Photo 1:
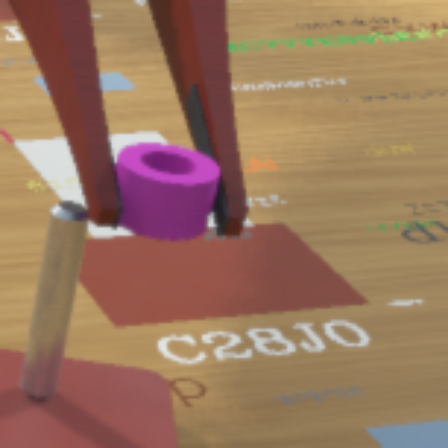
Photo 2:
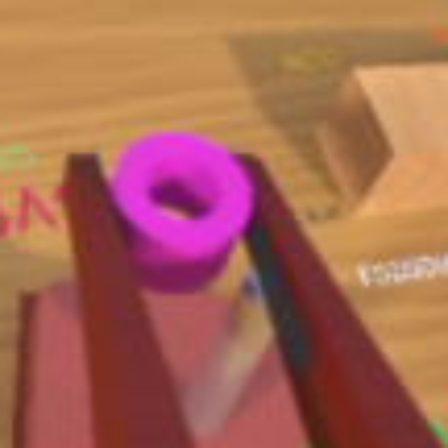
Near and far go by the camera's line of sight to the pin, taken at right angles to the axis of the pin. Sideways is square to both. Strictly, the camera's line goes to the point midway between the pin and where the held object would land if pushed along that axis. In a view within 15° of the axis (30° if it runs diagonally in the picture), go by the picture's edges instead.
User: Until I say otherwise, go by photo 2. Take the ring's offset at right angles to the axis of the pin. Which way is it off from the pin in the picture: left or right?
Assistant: Left

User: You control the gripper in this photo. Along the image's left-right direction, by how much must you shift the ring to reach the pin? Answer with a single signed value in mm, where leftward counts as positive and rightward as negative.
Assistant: -14.7 mm

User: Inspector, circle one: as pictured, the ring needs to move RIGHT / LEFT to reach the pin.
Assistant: Right
